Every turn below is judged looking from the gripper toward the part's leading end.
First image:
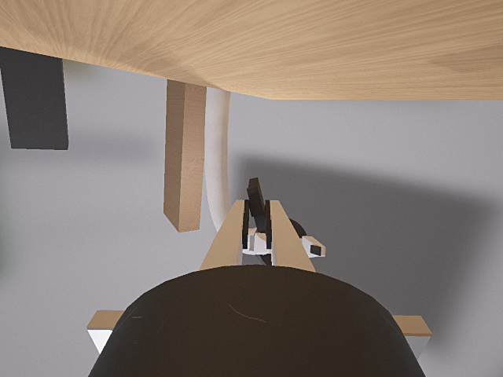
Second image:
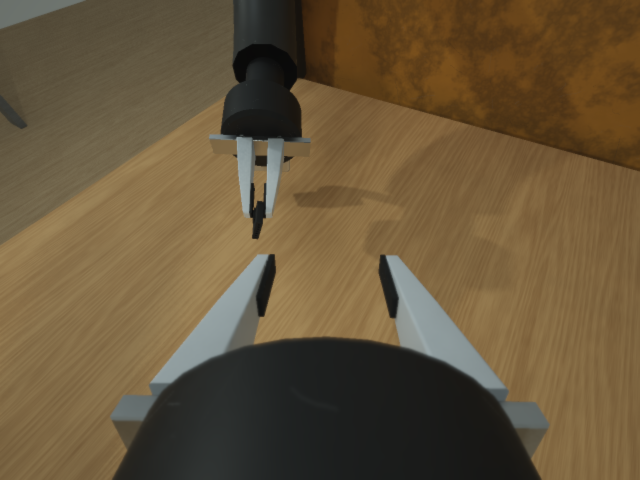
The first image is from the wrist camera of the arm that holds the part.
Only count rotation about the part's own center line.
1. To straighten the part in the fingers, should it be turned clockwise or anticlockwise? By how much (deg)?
13° clockwise
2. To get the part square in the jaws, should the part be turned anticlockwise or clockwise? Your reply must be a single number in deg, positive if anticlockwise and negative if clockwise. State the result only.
-13
